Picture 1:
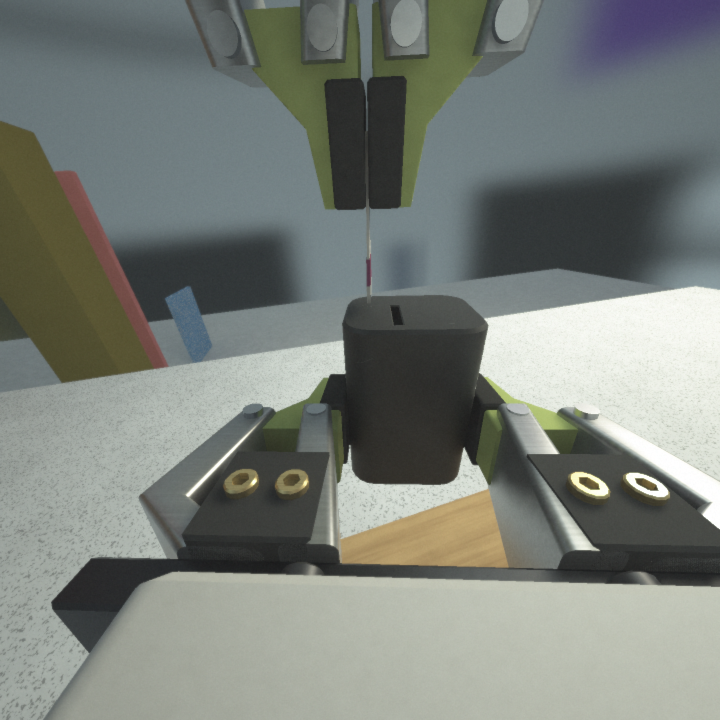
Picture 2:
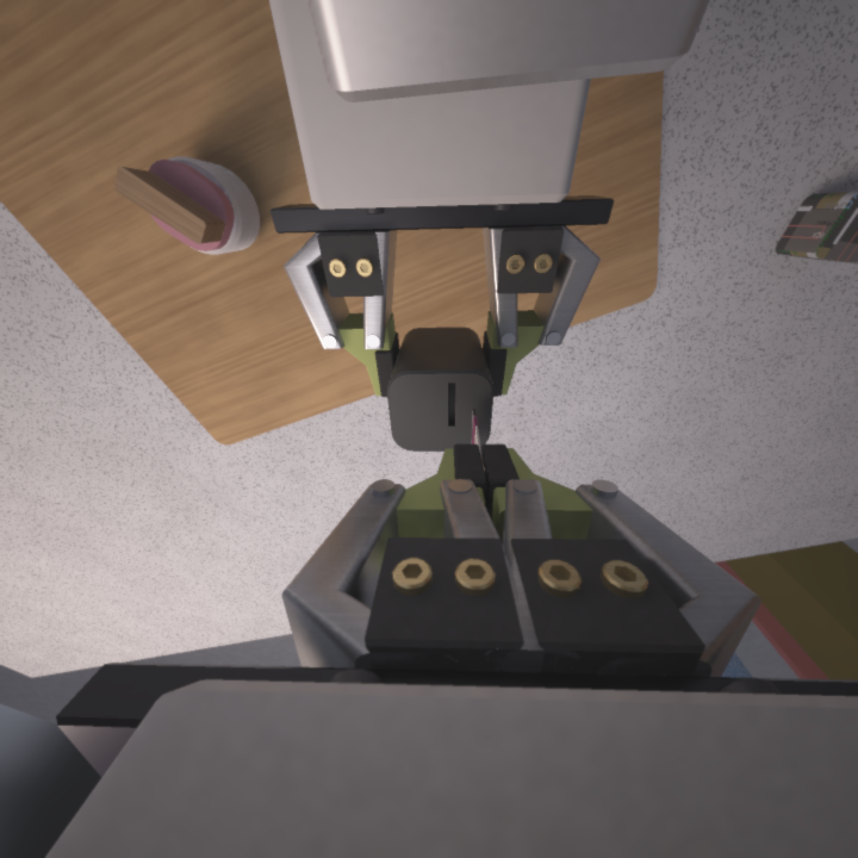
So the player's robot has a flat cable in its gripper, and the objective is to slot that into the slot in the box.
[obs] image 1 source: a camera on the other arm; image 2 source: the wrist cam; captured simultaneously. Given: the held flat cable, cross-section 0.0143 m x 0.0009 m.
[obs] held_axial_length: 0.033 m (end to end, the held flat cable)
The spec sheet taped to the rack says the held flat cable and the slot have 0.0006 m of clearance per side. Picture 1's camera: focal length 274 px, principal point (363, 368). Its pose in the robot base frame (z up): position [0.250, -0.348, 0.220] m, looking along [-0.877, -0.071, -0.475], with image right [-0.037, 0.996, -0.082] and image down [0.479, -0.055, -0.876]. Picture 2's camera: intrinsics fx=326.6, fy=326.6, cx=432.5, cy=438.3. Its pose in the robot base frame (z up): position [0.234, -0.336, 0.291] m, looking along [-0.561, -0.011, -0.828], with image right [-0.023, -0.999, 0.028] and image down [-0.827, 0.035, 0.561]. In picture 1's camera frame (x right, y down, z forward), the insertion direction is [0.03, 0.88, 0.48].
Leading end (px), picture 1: (369, 296)
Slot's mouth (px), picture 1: (396, 314)
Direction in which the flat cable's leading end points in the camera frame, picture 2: [0.03, -0.56, 0.83]
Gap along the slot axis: 2.8 mm
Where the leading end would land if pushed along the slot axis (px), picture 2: (472, 423)
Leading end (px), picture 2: (473, 428)

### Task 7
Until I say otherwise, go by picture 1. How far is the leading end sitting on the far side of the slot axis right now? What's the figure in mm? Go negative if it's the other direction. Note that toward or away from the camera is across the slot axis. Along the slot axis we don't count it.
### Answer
6.7
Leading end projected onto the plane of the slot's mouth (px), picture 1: (369, 306)
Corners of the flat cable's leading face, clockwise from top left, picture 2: (472, 409), (475, 408), (473, 446), (470, 446)

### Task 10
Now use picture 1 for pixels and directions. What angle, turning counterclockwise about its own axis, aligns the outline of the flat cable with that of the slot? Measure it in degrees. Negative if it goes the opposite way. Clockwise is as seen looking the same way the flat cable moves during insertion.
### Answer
0.0

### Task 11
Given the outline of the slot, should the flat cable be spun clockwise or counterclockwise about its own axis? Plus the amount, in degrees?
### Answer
0.0°
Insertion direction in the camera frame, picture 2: [0.03, -0.56, 0.83]
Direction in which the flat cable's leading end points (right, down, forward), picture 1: [0.02, 0.88, 0.48]
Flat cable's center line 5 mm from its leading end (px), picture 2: (474, 436)
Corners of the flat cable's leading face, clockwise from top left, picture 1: (368, 290), (371, 290), (370, 303), (366, 303)
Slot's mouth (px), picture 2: (452, 405)

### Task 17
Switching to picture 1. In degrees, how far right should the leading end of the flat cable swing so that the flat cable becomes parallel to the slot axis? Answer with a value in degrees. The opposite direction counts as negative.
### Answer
0.1

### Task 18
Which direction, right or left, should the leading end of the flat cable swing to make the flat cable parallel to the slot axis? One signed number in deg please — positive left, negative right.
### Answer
-0.1
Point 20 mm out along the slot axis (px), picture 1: (399, 223)

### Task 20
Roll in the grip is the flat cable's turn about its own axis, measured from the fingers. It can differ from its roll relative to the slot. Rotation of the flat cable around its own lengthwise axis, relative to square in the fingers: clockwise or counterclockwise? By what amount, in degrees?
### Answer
0.0°

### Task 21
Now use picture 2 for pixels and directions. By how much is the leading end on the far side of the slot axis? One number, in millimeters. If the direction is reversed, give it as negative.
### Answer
7.6

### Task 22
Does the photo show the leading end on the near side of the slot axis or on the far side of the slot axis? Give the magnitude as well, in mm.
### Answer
7.6 mm to the far side

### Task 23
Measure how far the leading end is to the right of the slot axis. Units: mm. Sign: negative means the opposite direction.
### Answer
6.0

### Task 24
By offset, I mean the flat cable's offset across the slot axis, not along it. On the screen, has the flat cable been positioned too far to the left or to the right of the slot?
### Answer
It has been positioned too far to the right.
